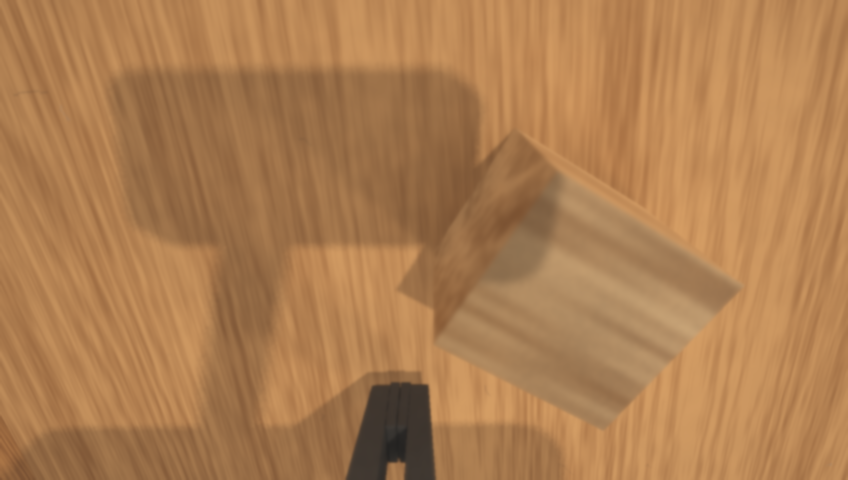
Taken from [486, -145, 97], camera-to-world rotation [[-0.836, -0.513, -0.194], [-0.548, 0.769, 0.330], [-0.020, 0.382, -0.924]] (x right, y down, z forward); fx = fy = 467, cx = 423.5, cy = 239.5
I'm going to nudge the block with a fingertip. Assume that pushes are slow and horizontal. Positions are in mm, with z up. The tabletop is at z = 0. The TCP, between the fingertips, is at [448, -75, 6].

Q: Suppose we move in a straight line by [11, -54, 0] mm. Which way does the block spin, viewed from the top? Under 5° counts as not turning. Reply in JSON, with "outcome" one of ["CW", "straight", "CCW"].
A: {"outcome": "CW"}
